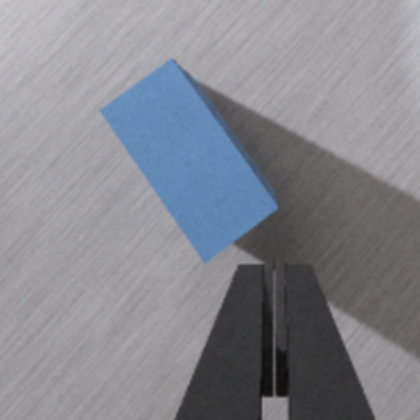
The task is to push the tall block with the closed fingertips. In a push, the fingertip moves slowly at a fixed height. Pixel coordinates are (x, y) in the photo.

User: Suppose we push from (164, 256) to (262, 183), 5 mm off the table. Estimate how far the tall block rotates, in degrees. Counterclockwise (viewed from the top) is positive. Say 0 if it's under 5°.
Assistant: 46
